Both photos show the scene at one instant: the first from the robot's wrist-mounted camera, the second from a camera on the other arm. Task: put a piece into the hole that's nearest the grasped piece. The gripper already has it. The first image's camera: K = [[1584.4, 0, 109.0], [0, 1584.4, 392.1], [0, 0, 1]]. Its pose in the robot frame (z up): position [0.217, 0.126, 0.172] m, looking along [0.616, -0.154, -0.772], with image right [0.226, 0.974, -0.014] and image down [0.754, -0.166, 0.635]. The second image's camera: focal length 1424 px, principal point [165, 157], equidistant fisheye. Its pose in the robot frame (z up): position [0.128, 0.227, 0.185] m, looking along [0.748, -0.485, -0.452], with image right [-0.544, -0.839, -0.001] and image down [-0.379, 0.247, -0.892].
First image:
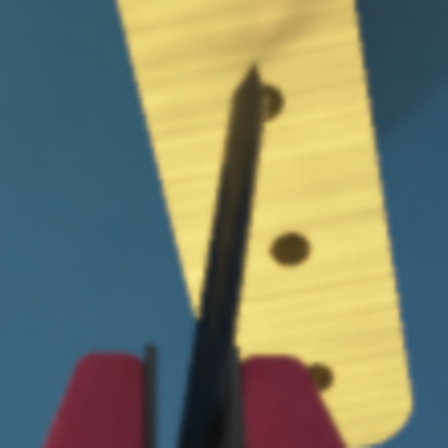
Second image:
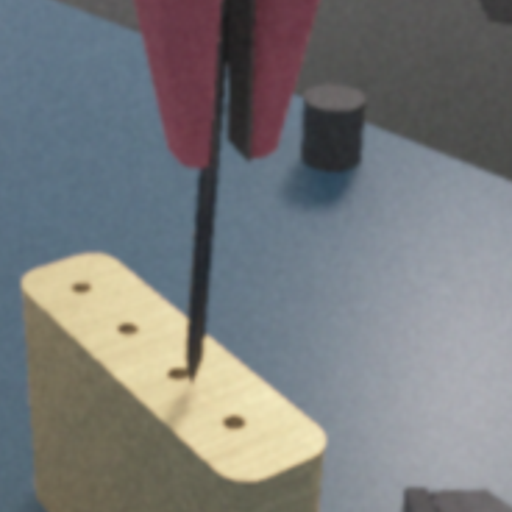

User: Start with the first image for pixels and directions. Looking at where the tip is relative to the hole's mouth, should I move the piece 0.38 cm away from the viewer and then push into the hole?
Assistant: No. Tilt the piece's tail end 9° to the right and 9° toward the viewer, pivoting on its tip. Then make that move, and push it straight in.
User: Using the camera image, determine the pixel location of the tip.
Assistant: [254, 65]
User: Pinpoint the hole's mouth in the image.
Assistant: [262, 103]
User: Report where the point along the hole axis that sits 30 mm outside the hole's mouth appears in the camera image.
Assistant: [287, 308]
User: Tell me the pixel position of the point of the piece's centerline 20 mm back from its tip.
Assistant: [231, 226]
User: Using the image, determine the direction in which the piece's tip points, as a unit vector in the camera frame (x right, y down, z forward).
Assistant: [0.15, -0.75, 0.64]
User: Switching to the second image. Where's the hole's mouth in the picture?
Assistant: [178, 373]
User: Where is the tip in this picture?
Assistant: [191, 384]
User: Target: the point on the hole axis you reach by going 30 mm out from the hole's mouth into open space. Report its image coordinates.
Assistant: [179, 212]
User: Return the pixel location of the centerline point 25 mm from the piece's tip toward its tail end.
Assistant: [203, 236]
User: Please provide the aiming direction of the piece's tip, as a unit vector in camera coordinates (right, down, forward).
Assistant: [-0.07, 0.96, 0.25]
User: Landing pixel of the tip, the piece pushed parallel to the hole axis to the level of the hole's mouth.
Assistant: [191, 385]
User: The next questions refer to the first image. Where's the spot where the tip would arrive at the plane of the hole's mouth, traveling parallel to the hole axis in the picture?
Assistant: [254, 64]
